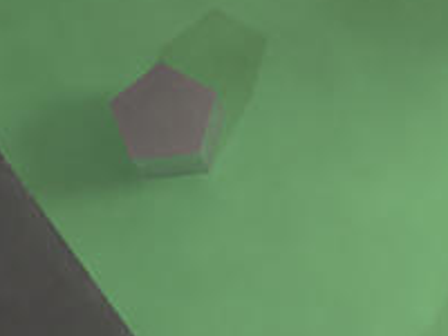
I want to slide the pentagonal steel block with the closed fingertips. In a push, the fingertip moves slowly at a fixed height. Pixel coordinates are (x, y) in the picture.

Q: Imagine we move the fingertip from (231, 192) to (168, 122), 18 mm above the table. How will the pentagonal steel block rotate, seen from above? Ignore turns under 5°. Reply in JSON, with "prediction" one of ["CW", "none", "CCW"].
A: {"prediction": "none"}
